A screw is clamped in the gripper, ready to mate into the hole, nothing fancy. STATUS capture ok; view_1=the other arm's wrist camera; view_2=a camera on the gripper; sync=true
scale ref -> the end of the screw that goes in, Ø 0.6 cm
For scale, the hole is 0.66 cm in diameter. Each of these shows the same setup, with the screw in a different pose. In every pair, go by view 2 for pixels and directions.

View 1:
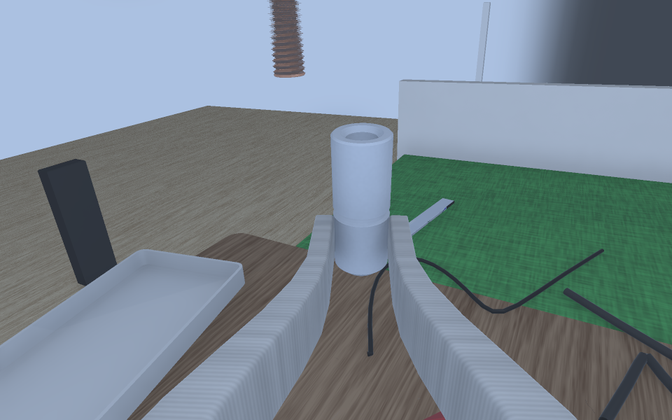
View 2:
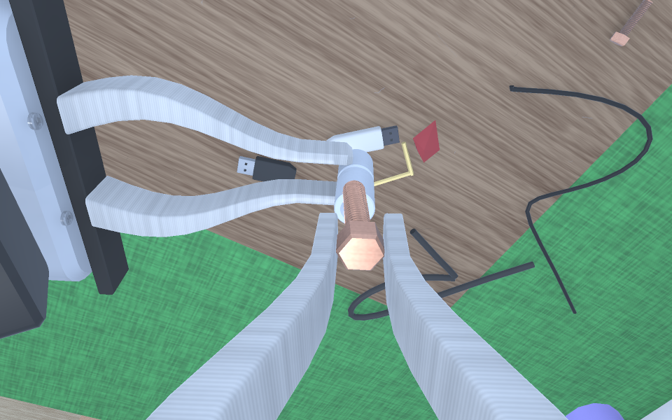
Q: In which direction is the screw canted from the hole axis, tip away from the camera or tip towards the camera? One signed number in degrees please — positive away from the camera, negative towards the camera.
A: 0

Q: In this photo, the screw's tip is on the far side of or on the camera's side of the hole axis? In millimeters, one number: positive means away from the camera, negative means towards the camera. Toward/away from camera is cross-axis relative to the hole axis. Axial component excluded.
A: -13.4

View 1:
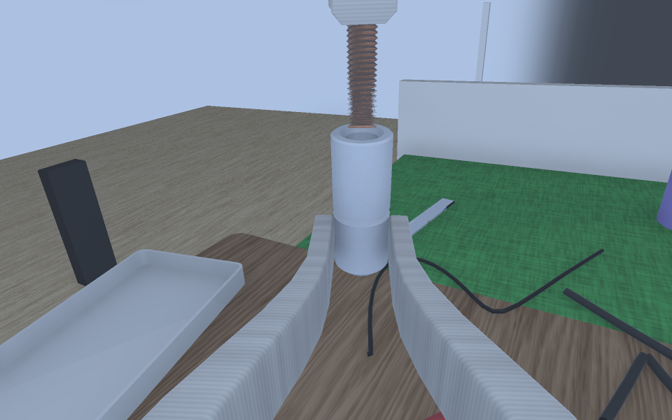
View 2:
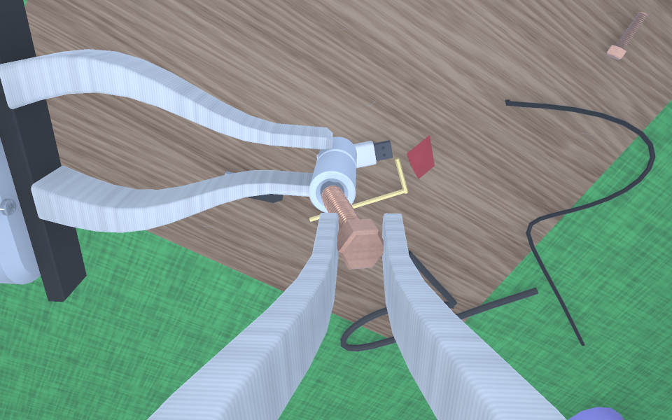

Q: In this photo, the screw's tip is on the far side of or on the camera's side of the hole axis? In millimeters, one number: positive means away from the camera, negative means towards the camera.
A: 0.0

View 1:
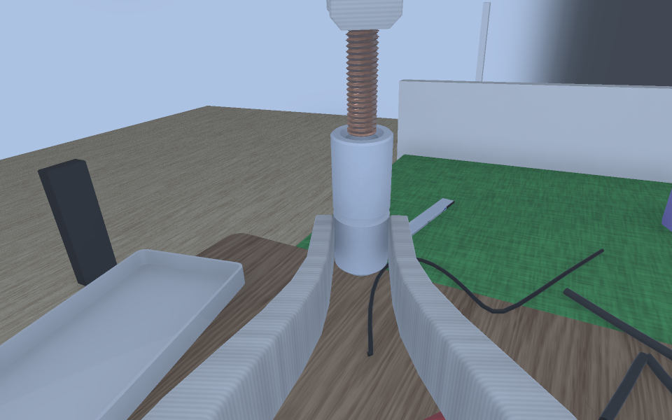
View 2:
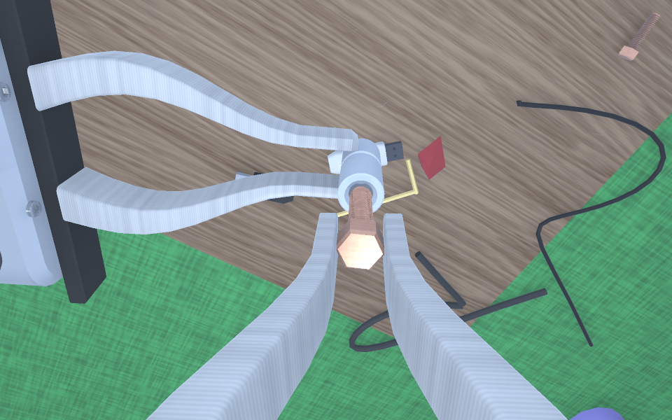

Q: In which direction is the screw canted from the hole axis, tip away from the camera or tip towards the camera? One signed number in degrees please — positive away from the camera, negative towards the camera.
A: 0

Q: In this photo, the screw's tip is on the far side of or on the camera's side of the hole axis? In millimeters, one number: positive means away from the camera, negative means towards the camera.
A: 0.0

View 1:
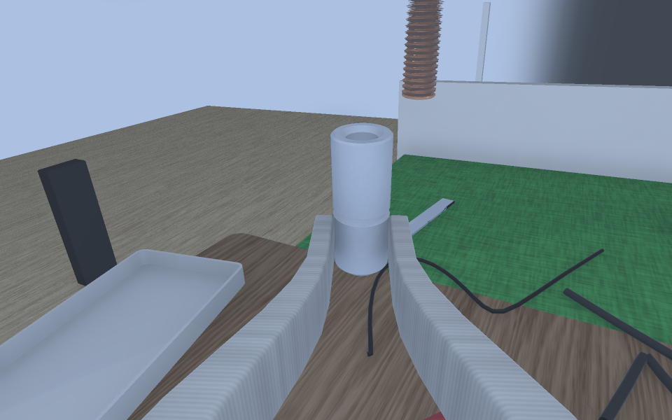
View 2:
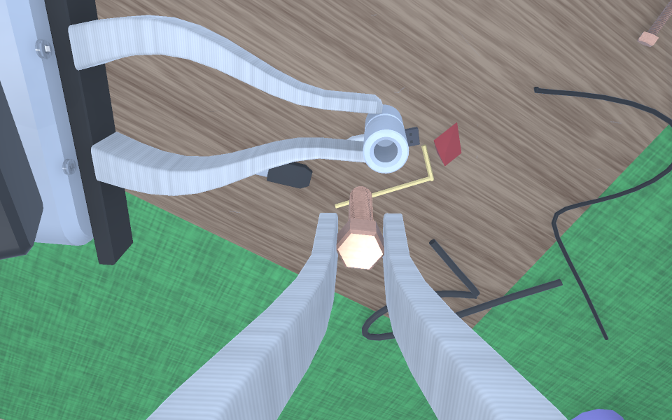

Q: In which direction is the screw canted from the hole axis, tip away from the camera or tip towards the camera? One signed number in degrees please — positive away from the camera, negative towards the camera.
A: 0

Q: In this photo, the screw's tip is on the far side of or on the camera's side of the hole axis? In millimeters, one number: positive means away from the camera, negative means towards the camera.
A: 9.1
